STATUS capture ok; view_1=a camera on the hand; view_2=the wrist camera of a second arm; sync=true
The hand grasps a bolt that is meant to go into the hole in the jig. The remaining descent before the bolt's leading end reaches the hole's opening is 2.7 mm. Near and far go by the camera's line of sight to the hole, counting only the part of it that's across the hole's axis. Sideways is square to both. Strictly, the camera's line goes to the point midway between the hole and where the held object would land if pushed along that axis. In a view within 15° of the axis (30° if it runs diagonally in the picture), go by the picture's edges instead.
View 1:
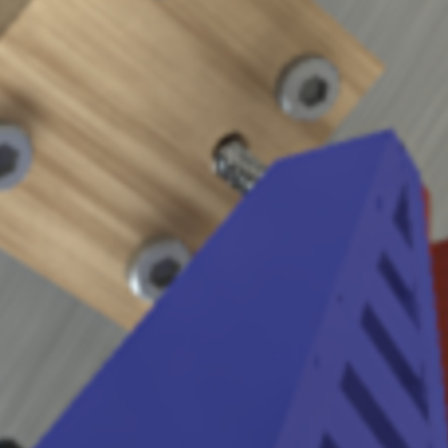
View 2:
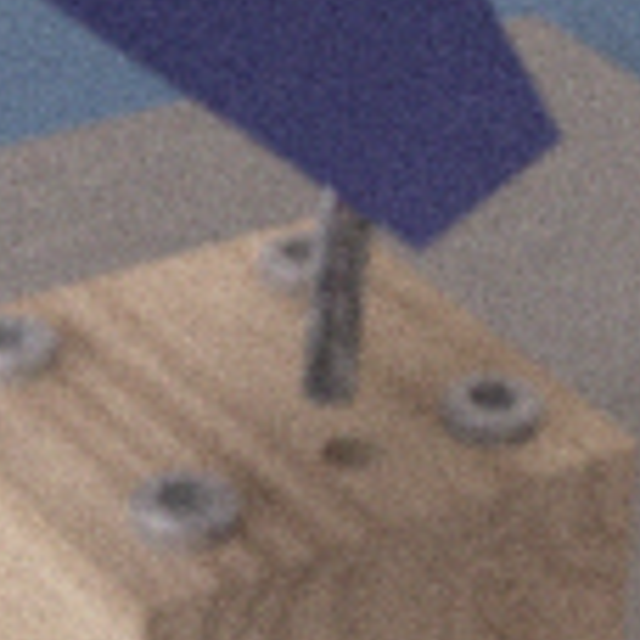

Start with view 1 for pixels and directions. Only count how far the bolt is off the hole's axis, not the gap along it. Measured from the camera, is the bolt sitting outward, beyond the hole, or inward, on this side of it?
Inward

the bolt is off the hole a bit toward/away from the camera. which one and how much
toward, 1.7 mm
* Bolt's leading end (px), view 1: (229, 159)
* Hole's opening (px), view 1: (231, 151)
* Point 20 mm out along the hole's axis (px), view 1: (360, 263)
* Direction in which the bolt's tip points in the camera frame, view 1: [-0.59, -0.39, 0.70]
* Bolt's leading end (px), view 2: (327, 393)
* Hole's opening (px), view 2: (352, 452)
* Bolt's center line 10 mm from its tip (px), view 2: (343, 225)
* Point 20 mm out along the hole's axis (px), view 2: (368, 100)
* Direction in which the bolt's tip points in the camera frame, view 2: [-0.13, 0.88, 0.46]
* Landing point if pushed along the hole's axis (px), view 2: (325, 439)
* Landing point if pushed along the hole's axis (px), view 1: (213, 145)
